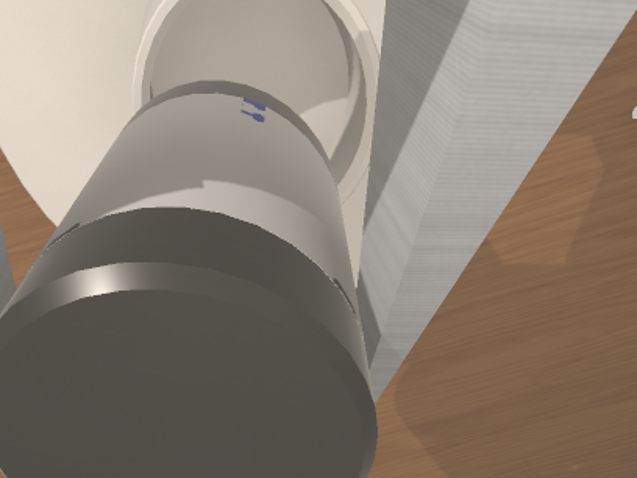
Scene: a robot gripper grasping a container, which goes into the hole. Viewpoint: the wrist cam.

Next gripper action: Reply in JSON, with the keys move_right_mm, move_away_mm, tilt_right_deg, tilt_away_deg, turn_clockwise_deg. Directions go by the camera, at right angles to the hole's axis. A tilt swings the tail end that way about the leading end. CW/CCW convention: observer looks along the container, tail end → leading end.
{"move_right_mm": 14.3, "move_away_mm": -9.5, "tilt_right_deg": 8, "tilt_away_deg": 2, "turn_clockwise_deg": 0}
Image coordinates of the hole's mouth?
(261, 120)
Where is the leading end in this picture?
(224, 213)
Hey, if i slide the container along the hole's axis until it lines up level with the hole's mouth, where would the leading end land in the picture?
(218, 174)
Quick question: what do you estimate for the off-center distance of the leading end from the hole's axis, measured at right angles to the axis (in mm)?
17.1
